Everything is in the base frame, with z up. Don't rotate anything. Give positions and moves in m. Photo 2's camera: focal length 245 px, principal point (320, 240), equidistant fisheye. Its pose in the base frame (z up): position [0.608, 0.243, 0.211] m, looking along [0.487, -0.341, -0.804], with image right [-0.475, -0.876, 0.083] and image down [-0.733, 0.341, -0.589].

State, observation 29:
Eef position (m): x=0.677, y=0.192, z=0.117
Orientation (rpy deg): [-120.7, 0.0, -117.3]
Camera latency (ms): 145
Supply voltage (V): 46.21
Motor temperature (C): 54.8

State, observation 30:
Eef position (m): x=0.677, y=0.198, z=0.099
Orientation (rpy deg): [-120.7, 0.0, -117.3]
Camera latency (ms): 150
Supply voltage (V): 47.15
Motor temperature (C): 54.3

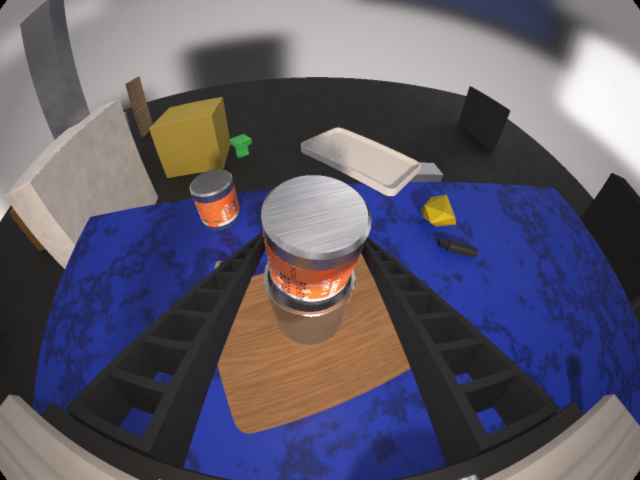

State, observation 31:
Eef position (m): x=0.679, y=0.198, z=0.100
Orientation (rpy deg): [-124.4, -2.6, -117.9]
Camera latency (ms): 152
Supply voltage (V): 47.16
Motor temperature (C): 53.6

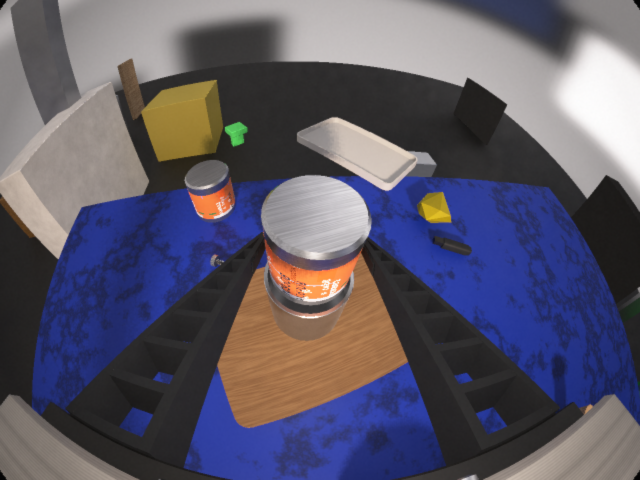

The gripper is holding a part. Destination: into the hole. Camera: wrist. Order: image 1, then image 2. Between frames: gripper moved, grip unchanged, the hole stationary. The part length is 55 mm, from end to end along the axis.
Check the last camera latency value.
152 ms
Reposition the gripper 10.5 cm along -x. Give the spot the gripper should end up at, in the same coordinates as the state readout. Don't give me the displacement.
x=0.574, y=0.198, z=0.100
